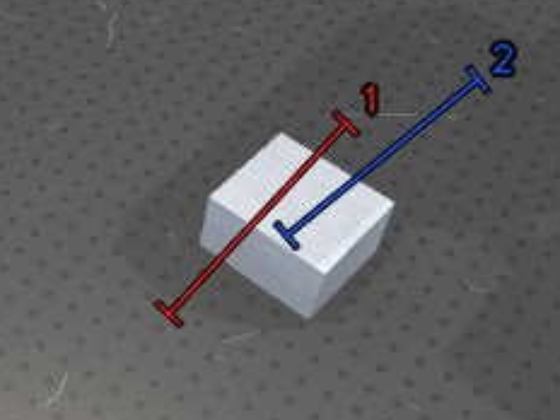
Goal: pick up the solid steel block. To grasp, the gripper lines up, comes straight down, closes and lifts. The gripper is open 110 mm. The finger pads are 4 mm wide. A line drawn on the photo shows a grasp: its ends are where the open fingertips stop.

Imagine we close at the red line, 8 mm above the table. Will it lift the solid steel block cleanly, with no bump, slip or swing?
Yes
